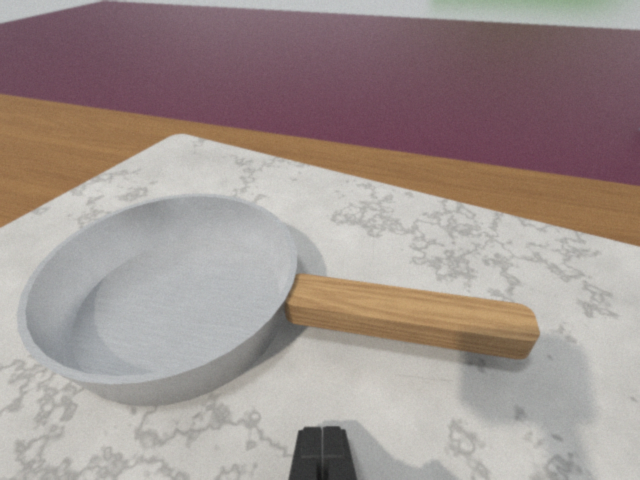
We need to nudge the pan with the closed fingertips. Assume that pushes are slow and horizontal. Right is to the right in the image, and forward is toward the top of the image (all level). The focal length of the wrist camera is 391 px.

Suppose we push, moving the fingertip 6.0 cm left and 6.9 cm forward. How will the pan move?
It slides along with almost no turn.

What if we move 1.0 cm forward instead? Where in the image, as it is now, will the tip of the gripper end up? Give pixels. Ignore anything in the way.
(322, 426)

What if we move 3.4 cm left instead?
(236, 451)

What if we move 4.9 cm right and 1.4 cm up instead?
(453, 434)
